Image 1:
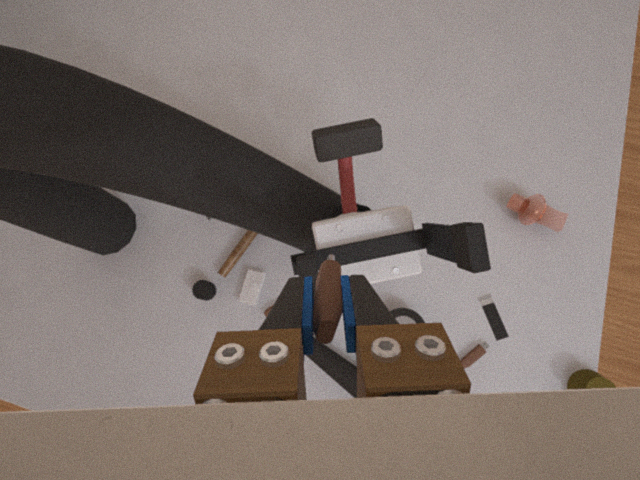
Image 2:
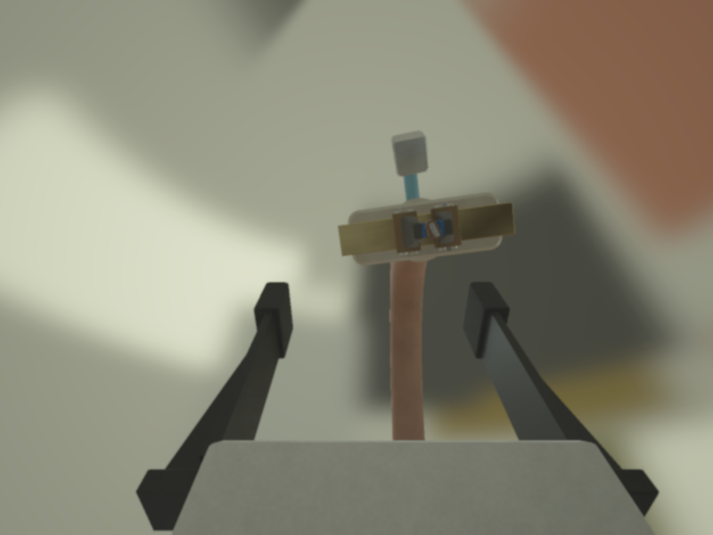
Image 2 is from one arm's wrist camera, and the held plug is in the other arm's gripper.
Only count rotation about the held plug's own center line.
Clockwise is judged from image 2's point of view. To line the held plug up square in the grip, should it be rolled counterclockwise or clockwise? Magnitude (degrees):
18° clockwise

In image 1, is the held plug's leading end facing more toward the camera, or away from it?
away

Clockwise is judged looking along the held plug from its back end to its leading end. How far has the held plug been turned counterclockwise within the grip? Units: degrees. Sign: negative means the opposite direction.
-18

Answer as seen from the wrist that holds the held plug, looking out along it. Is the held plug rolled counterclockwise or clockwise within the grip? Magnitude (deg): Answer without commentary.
18° clockwise
